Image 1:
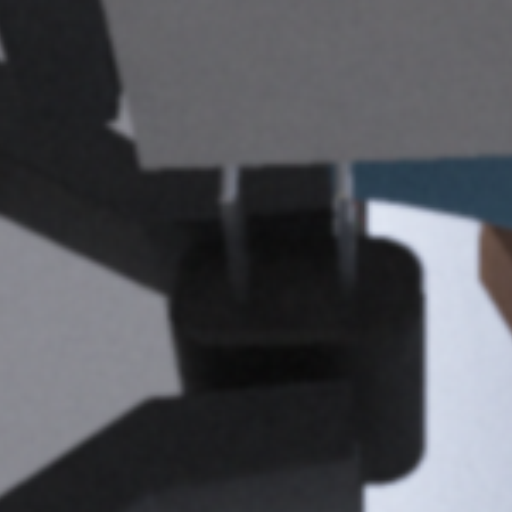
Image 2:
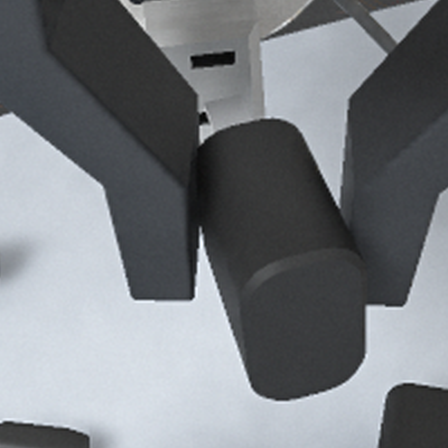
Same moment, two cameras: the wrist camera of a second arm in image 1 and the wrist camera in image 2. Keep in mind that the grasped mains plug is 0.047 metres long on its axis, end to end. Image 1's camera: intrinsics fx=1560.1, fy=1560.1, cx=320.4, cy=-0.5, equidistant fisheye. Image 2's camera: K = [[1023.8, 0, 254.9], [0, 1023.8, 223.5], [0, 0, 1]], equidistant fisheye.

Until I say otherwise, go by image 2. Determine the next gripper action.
Swing the grasped mains plug's back end 9 degrees left, pivoting on its tip. Move the grasped mains plug 1 mm left and 1 mm toward the camera. Then slide it straight in.
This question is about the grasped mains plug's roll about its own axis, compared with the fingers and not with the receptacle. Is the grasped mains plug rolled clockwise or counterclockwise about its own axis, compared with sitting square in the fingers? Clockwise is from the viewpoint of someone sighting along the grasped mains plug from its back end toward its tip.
counterclockwise
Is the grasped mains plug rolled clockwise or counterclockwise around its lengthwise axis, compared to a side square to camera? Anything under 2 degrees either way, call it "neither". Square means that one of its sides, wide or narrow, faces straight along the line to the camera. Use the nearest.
clockwise
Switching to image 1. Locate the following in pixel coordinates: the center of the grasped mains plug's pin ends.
(285, 177)
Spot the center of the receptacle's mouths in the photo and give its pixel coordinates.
(265, 115)
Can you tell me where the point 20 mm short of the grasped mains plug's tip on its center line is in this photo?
(297, 300)
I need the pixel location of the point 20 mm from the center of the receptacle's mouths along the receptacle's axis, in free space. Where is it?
(280, 225)
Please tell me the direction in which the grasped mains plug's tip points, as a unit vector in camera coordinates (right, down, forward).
[-0.05, -0.81, -0.59]
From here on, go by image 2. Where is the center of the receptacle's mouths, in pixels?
(216, 88)
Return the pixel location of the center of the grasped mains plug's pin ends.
(225, 129)
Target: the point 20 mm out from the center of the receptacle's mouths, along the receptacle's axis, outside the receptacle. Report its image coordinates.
(225, 163)
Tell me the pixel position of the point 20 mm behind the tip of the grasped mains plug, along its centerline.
(256, 206)
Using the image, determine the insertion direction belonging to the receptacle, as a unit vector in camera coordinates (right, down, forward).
[-0.10, -0.70, 0.71]
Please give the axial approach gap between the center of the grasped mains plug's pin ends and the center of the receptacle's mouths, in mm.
10
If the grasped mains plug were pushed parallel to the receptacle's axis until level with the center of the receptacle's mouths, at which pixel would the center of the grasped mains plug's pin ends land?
(221, 94)
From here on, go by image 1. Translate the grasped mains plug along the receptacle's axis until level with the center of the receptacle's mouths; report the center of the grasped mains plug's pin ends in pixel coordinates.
(278, 120)
